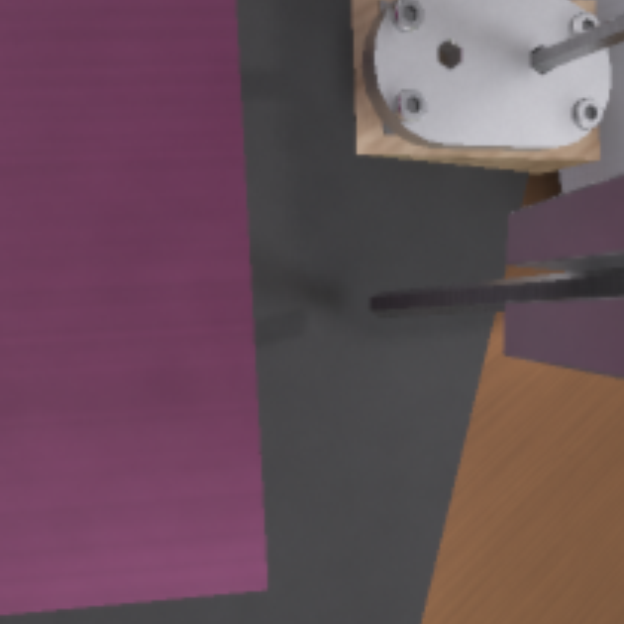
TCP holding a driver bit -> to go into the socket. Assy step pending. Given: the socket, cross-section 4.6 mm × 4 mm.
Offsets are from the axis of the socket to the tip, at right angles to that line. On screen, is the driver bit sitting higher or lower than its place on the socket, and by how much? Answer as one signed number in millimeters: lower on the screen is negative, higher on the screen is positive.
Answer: -33.5 mm
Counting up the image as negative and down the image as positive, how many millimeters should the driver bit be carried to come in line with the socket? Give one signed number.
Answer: -33.5 mm
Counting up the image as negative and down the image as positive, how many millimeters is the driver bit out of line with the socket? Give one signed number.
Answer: +33.5 mm
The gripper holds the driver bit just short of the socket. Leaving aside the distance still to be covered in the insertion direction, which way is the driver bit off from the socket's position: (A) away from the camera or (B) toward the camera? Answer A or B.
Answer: B
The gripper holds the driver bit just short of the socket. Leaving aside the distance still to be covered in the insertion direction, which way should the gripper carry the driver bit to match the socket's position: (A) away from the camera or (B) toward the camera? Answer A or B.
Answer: A
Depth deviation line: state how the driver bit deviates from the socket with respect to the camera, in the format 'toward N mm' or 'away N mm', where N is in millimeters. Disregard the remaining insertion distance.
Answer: toward 23.3 mm
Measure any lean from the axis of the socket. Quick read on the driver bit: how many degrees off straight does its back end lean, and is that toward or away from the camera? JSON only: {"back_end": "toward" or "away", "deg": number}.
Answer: {"back_end": "toward", "deg": 3.2}
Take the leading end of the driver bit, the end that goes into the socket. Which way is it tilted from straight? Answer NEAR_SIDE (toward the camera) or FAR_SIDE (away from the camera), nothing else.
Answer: FAR_SIDE
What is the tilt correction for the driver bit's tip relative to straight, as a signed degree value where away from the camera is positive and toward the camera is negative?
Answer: -3.2°
